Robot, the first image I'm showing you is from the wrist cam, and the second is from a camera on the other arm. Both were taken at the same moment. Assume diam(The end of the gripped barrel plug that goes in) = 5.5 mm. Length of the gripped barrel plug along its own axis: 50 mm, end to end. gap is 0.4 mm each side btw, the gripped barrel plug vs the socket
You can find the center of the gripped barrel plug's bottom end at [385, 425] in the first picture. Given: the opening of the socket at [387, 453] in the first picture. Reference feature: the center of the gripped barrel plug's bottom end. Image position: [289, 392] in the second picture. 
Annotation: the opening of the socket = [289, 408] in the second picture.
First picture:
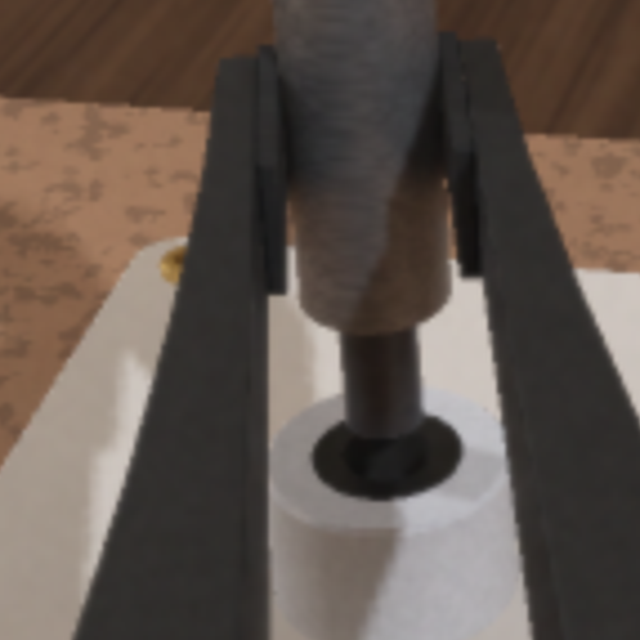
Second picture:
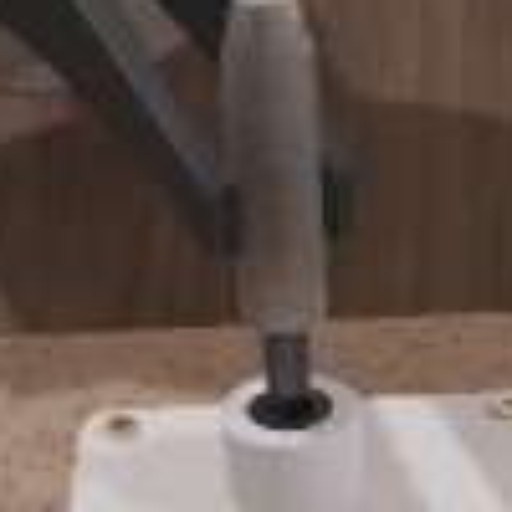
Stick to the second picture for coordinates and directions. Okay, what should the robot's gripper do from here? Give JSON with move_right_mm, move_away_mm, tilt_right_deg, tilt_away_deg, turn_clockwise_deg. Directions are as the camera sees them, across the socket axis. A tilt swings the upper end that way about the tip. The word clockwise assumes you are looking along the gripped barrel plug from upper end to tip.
{"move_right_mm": 0.0, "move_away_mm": 0.1, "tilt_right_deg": 0, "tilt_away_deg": 0, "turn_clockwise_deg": 0}
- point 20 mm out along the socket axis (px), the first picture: [369, 207]
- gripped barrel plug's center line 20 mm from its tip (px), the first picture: [366, 176]
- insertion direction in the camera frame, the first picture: [0.04, 0.89, 0.45]
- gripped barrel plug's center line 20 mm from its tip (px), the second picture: [279, 243]
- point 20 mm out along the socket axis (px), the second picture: [280, 260]
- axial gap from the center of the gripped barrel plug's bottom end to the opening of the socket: 2.3 mm
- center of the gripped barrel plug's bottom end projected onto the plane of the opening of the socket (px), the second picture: [290, 408]
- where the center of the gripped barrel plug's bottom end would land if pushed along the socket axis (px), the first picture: [387, 453]
